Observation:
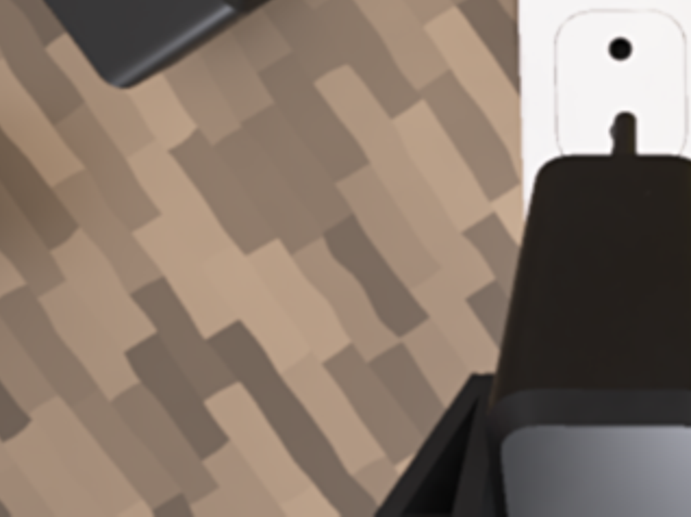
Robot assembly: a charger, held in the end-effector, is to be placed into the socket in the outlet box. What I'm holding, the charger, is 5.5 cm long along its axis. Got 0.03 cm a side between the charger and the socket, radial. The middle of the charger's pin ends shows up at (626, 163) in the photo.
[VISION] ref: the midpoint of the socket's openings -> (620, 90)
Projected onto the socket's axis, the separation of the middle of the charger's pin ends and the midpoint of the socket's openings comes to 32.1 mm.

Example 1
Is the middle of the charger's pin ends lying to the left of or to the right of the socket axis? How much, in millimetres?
1.2 mm right
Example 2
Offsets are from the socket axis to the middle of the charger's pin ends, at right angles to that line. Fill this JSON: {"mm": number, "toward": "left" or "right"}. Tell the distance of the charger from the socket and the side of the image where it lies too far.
{"mm": 1.2, "toward": "right"}
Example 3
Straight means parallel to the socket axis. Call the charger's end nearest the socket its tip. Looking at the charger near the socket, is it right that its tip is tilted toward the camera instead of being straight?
Yes
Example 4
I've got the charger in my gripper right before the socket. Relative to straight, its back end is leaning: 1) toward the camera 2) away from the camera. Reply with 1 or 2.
2
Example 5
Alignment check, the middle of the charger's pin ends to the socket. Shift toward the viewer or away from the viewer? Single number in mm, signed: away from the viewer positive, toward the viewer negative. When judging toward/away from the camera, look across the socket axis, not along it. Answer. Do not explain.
-0.3
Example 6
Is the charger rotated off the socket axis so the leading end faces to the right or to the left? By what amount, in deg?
1° right
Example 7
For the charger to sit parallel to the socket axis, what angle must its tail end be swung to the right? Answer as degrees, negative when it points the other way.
+1
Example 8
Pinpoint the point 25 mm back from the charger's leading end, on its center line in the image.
(622, 290)
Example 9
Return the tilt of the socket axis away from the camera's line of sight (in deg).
22
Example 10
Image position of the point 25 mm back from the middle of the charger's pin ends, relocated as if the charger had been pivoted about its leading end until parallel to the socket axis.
(626, 252)
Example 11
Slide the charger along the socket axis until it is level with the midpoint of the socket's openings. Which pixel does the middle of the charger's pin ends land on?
(626, 91)
